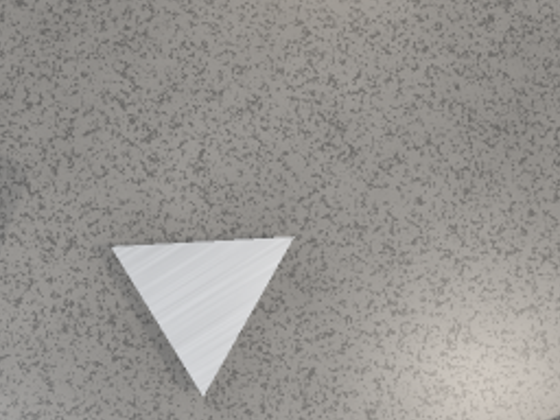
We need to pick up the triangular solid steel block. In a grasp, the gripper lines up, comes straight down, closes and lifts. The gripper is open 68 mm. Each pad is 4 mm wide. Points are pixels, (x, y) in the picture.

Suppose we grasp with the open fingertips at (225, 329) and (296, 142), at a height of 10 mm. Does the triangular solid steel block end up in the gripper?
No
